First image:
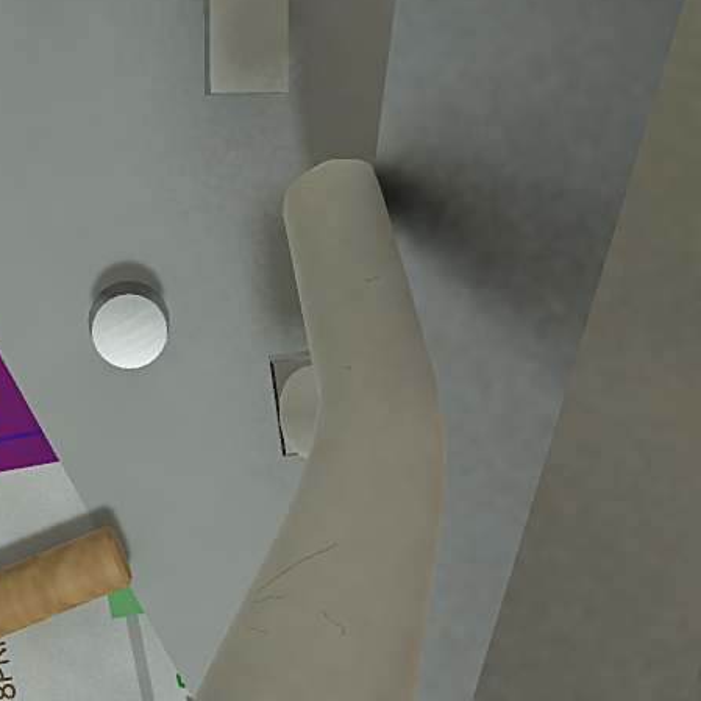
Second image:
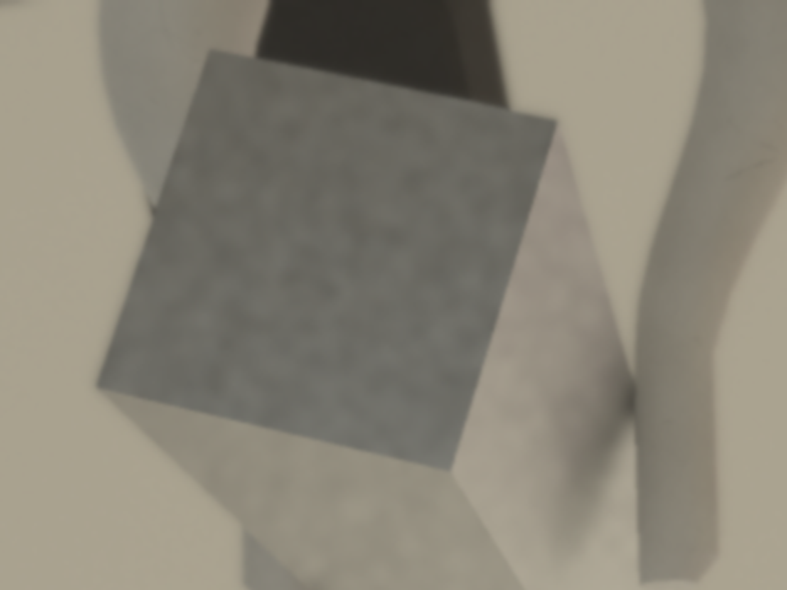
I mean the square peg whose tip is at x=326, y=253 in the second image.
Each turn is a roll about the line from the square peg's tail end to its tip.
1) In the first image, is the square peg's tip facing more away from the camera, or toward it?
Away
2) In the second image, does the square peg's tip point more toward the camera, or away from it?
Toward
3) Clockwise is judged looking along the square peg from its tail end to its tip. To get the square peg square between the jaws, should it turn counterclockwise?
No
